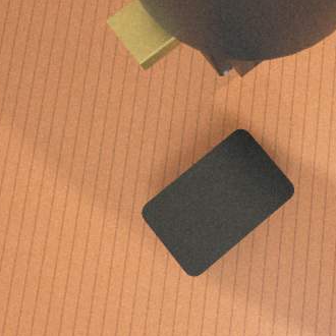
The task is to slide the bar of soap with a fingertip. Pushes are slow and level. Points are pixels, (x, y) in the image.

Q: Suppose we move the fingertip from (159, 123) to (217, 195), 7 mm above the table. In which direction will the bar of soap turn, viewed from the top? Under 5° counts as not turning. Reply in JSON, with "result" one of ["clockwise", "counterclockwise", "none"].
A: {"result": "none"}
